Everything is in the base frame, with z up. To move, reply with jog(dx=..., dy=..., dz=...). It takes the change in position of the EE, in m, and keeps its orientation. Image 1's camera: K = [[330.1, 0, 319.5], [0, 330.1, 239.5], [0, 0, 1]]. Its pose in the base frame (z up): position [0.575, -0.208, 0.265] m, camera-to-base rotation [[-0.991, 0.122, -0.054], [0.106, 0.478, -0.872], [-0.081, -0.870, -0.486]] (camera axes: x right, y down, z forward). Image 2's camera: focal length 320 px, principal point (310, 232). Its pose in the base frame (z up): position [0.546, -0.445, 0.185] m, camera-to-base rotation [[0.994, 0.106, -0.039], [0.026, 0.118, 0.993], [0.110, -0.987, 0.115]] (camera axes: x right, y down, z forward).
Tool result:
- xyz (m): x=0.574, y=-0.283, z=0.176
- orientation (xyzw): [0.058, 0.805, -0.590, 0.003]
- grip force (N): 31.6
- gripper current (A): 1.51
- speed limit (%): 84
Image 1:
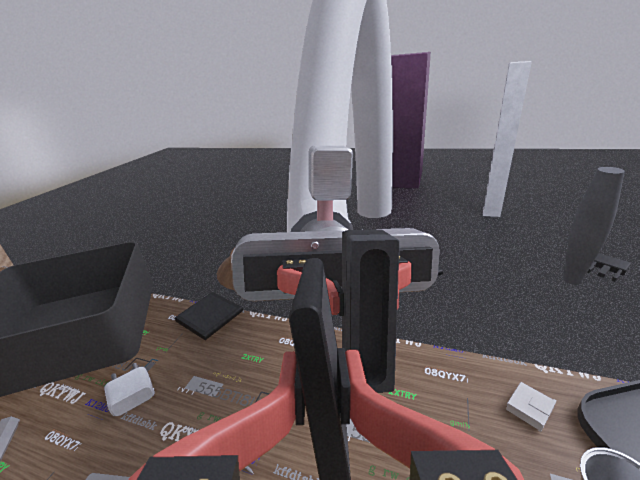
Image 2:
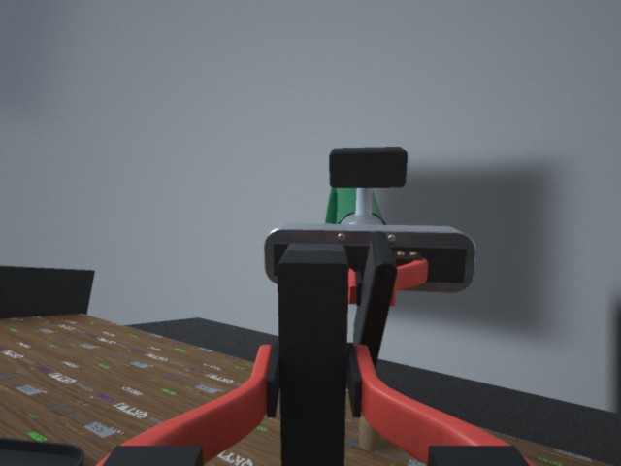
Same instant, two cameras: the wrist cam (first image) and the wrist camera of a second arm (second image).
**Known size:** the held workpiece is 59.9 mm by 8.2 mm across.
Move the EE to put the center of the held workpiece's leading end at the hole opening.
jog(dx=-0.022, dy=-0.001, dz=-0.002)
